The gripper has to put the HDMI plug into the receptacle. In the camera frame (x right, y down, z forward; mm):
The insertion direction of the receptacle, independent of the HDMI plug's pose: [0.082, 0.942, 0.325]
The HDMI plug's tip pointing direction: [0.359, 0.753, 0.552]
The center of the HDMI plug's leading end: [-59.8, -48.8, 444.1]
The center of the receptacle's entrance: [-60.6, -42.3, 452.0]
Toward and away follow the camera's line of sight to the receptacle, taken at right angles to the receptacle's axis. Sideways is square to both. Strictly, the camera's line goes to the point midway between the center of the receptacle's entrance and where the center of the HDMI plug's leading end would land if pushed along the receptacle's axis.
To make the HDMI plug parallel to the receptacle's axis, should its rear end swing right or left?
right

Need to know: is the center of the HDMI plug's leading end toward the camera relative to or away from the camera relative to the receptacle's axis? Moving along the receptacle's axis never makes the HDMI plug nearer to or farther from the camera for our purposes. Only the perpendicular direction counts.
toward

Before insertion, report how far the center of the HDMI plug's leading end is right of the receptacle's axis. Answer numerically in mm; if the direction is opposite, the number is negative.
0.7

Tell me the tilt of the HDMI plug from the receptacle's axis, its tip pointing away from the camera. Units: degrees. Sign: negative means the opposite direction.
14.0
